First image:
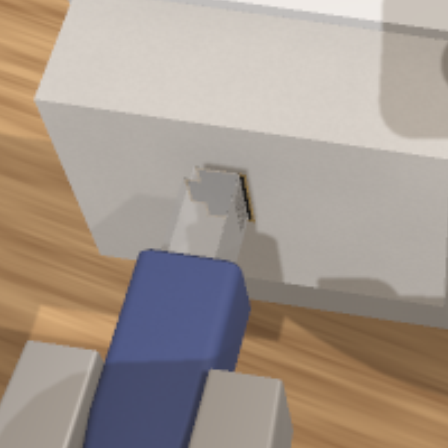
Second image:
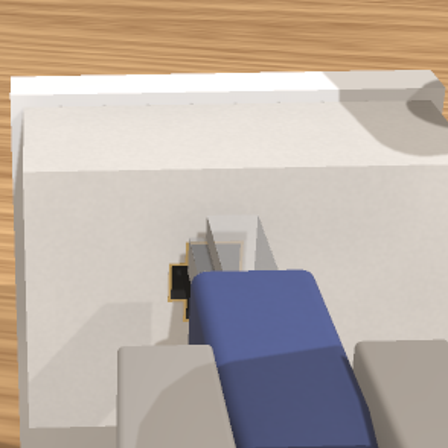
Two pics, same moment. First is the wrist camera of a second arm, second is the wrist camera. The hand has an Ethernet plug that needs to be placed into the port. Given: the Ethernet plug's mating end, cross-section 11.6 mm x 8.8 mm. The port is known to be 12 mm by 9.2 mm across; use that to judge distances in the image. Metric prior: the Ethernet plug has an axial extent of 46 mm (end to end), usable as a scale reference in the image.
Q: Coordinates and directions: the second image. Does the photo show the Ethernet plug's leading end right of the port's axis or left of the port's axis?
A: right
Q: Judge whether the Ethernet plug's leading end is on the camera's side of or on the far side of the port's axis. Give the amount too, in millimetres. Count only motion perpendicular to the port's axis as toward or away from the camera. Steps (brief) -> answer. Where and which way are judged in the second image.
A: The second image: leading end at [230, 252], port at [212, 281]
The first image: leading end at [222, 192], port at [226, 195]
Let g be the gap along the axis, d the offset away from the second image's camera, and s the offset to the right in the second image
s ≈ 3.3 mm
In the second image it looks -3.1 mm out along the axis: 0.55 g + 0.83 d - 0.02 s = -3.1
In the first image it looks -0.3 mm out along the axis: 0.85 g + 0.45 d - 0.28 s = -0.3
Solving: g = 4.1 mm, d = -6.4 mm
Answer: camera's side, 6.4 mm
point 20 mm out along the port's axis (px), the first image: [194, 307]
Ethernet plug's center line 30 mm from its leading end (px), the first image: [170, 372]
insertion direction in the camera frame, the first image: [0.16, -0.89, 0.43]
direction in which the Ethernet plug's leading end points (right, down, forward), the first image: [0.16, -0.89, 0.43]
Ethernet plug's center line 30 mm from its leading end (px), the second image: [273, 396]
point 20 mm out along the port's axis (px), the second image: [236, 370]
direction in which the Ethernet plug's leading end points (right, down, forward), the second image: [-0.02, -0.40, 0.92]
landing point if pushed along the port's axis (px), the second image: [225, 236]
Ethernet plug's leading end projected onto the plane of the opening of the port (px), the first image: [228, 169]
